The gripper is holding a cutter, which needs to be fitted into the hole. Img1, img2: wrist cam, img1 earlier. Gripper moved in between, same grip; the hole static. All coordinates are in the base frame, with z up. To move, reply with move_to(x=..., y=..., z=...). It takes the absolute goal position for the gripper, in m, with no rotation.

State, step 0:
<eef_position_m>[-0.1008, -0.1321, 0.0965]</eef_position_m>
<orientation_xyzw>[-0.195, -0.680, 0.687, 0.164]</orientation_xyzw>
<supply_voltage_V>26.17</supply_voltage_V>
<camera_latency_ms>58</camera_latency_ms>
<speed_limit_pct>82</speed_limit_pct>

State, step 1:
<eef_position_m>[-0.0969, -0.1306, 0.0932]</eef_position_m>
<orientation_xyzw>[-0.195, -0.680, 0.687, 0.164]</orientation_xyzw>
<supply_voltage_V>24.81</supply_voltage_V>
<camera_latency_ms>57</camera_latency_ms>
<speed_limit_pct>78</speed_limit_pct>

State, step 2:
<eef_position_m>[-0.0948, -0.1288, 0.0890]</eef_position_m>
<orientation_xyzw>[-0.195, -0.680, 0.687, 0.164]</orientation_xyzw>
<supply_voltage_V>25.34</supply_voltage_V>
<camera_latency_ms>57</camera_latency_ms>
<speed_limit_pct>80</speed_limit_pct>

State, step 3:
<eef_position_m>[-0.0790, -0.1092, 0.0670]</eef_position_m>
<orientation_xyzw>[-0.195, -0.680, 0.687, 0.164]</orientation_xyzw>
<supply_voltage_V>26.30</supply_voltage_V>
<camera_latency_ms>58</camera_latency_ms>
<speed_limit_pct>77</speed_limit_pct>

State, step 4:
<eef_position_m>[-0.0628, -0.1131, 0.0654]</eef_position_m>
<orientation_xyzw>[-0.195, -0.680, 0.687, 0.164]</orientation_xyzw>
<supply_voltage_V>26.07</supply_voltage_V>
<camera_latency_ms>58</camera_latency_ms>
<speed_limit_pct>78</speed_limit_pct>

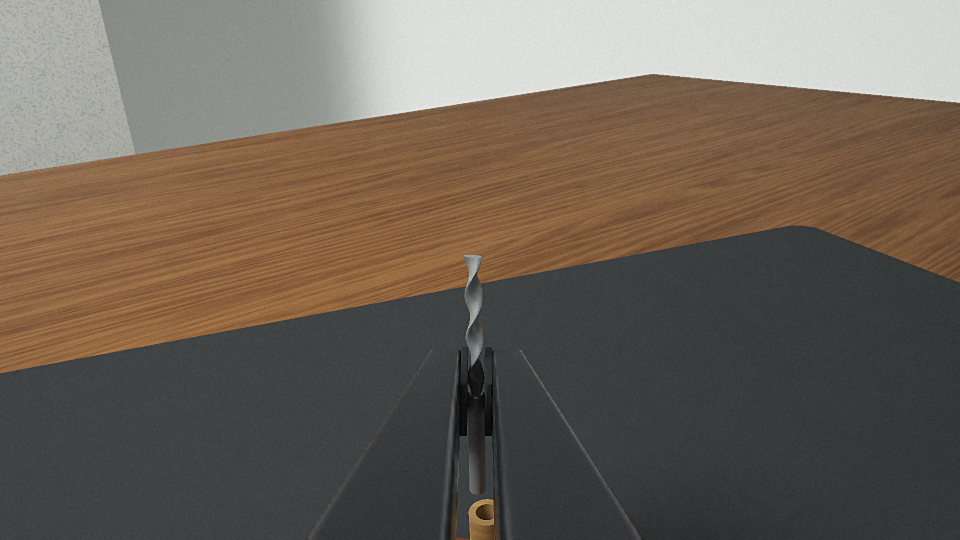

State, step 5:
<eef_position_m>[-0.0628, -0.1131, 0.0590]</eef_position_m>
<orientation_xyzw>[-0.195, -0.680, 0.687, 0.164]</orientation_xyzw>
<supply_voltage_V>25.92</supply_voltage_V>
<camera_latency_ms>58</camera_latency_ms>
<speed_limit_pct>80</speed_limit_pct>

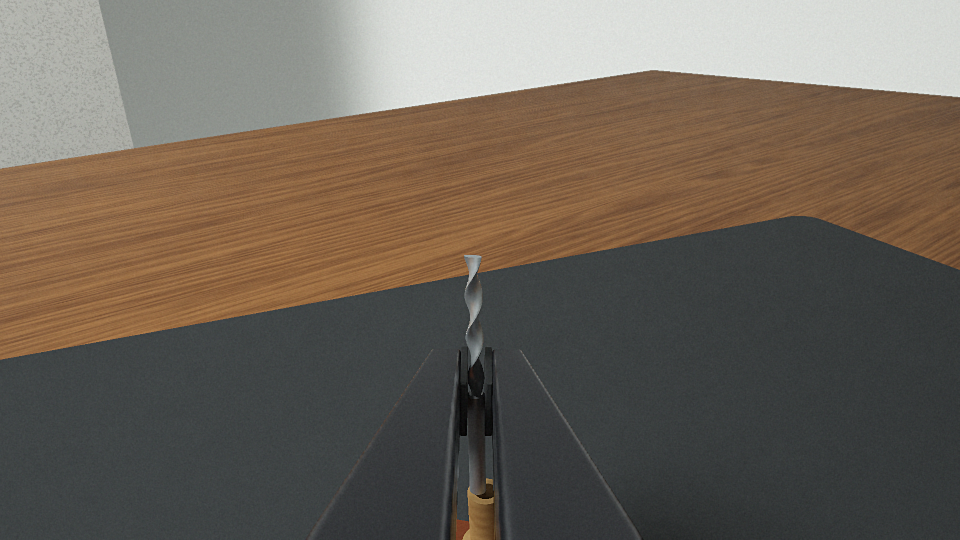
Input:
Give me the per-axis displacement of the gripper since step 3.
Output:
[0.0162, -0.0039, -0.0080]
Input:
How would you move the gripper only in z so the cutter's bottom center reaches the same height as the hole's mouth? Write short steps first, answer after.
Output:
Now at [-0.0628, -0.1131, 0.0590]
Move by [0.0000, 0.0000, -0.0002]
x: -0.0628 + 0.0000 = -0.0628
y: -0.1131 + 0.0000 = -0.1131
z: 0.0590 - 0.0002 = 0.0588
So: move_to(x=-0.0628, y=-0.1131, z=0.0588)
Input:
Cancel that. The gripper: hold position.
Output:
move_to(x=-0.0628, y=-0.1131, z=0.0590)
